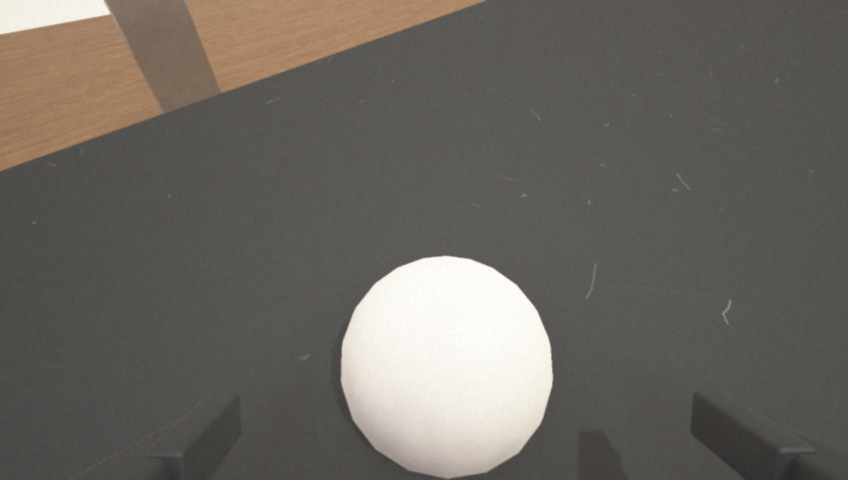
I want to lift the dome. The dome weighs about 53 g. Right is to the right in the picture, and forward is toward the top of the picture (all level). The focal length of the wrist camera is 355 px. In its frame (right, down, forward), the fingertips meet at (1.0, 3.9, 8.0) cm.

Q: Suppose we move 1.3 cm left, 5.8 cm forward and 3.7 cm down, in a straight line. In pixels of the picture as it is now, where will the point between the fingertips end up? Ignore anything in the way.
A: (414, 295)

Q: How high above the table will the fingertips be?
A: -0.5 cm

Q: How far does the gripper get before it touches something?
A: About 5.4 cm

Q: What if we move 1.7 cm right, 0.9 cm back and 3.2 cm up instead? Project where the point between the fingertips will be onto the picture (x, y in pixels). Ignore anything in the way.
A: (613, 399)

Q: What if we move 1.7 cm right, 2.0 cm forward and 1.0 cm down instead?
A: (519, 351)

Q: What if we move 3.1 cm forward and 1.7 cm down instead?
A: (454, 330)

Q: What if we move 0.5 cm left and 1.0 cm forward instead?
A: (443, 369)

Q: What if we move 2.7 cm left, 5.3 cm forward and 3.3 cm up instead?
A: (361, 155)

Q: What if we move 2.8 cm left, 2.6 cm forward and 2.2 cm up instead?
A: (346, 258)
